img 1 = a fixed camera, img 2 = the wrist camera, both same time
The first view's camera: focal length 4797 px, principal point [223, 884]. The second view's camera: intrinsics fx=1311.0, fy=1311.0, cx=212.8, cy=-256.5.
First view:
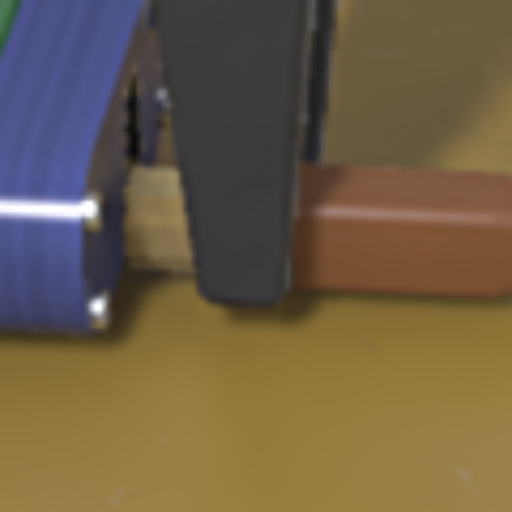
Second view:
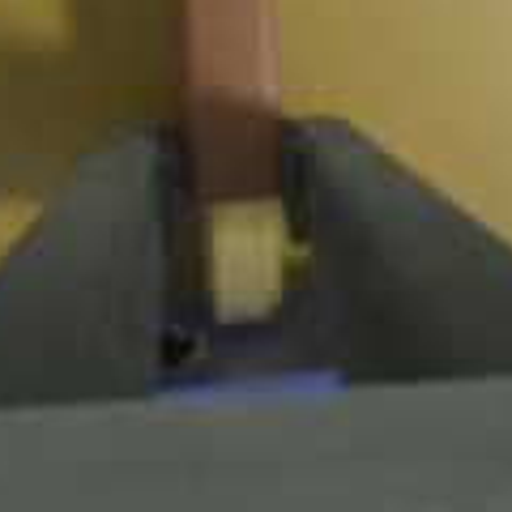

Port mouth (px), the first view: [133, 122]
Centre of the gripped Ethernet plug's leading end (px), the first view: [131, 217]
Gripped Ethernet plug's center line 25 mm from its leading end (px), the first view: [316, 226]
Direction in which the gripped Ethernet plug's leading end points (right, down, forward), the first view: [-0.99, -0.07, 0.16]
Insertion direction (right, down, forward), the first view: [-0.99, -0.07, 0.16]
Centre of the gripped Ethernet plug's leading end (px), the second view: [236, 305]
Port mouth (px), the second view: [150, 350]
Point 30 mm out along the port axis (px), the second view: [137, 103]
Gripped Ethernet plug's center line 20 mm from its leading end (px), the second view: [228, 149]
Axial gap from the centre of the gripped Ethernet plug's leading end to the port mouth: 1 mm
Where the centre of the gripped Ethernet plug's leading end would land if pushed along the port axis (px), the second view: [237, 317]
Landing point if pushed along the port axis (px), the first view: [120, 216]

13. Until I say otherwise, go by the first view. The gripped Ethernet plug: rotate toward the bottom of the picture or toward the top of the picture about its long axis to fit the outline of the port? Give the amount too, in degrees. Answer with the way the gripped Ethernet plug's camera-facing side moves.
1° down

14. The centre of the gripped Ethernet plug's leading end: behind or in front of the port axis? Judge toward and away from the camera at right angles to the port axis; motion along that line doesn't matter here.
In front

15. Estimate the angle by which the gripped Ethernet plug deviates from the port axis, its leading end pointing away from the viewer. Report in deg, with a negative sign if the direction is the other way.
0
